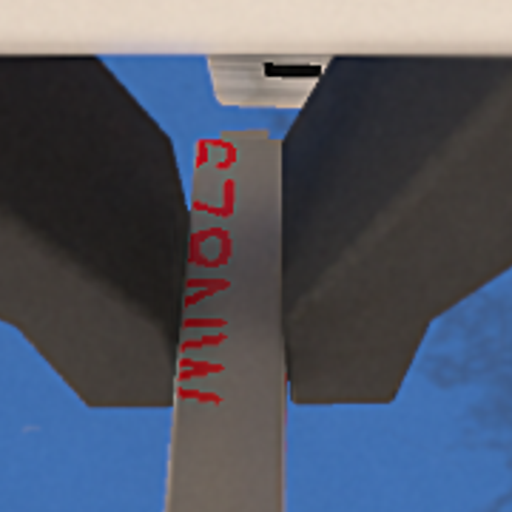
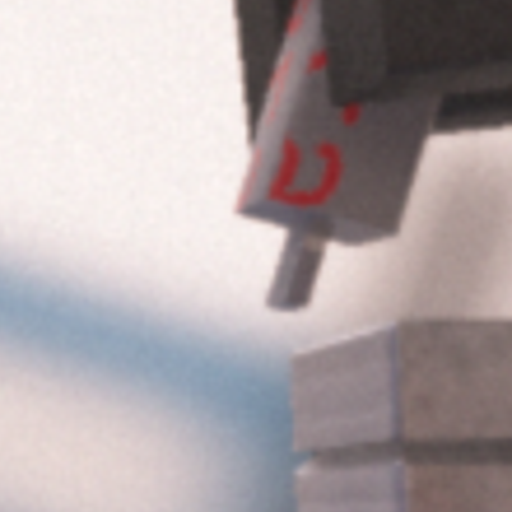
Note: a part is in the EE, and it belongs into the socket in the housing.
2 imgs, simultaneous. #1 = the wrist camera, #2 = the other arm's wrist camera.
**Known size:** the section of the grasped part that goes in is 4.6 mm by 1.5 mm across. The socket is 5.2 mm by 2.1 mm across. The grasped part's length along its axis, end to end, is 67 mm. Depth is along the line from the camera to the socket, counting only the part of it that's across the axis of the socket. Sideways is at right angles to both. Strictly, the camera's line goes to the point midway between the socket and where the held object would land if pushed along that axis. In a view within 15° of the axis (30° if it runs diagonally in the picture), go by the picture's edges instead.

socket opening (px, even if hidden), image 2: [439, 335]
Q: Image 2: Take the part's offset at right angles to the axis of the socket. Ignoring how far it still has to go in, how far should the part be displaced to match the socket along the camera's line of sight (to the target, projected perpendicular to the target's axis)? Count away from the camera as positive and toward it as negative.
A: -2 mm
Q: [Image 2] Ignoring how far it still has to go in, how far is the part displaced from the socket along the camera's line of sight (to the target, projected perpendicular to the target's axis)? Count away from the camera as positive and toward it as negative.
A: +2 mm
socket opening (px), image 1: [293, 71]
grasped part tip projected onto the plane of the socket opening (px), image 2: [287, 347]
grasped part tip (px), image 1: [245, 135]
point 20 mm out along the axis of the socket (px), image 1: [272, 266]
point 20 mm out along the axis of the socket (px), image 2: [418, 9]
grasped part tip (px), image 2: [285, 308]
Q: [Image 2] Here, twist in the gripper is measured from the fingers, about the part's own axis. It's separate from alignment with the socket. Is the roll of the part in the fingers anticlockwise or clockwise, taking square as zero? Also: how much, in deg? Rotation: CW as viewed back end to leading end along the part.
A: 0°
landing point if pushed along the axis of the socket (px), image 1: [247, 113]
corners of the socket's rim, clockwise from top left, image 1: [263, 62], [321, 65], [322, 79], [265, 76]
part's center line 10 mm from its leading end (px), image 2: [332, 156]
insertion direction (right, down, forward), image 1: [0.05, -0.90, 0.43]
